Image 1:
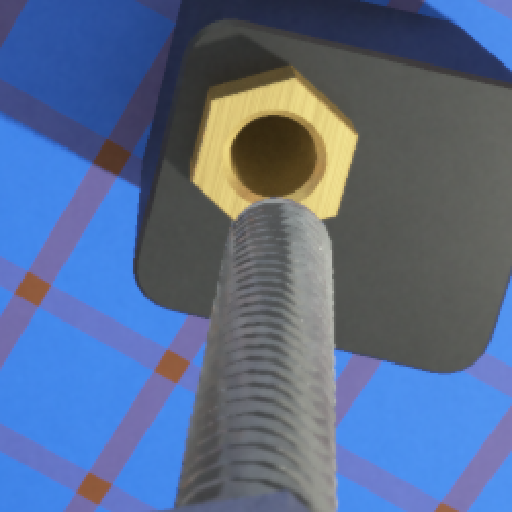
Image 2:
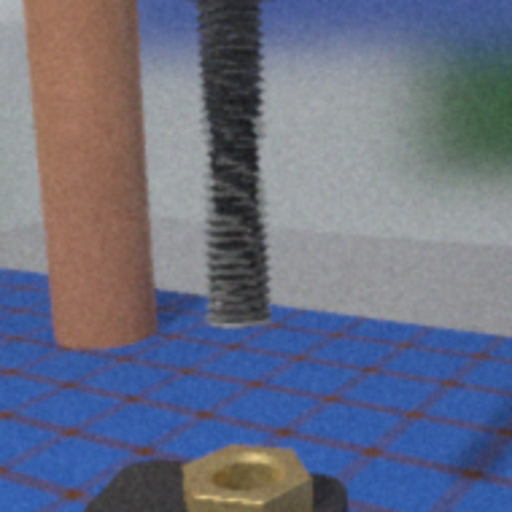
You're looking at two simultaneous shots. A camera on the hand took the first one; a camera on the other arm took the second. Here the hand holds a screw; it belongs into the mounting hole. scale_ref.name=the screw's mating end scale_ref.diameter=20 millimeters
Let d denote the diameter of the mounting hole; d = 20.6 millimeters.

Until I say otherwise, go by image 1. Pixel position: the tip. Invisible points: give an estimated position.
(278, 244)

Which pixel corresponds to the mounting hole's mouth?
(274, 159)

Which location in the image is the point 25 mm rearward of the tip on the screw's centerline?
(273, 307)

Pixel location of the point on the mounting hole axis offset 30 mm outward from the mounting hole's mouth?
(287, 211)

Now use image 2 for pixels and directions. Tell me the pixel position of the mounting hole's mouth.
(245, 470)

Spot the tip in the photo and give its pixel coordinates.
(239, 323)

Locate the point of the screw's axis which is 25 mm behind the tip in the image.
(236, 238)

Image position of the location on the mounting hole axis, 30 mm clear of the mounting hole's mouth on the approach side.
(240, 377)

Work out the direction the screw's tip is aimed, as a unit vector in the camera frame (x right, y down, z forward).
[0.03, 1.00, 0.09]

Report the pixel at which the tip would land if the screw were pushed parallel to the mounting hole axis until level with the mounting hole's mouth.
(246, 466)

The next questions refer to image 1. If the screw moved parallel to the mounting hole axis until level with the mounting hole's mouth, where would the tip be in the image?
(260, 158)

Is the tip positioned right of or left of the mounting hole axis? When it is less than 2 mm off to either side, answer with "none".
Left

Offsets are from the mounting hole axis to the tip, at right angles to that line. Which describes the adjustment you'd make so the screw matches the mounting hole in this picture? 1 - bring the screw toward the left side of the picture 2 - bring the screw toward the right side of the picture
2

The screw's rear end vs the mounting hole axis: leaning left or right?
Left

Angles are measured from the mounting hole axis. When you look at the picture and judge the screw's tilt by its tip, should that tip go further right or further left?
The tip should go further left.

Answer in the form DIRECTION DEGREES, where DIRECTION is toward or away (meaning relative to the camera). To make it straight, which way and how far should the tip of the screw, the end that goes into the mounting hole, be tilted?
toward 2

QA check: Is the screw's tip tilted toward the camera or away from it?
The tip is tilted 2° away from the camera.

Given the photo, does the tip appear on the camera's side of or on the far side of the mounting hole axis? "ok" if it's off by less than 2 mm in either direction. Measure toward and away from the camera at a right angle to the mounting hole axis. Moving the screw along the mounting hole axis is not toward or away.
ok

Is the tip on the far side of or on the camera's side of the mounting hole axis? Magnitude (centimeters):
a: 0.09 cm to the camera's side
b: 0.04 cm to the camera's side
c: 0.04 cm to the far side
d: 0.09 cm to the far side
a
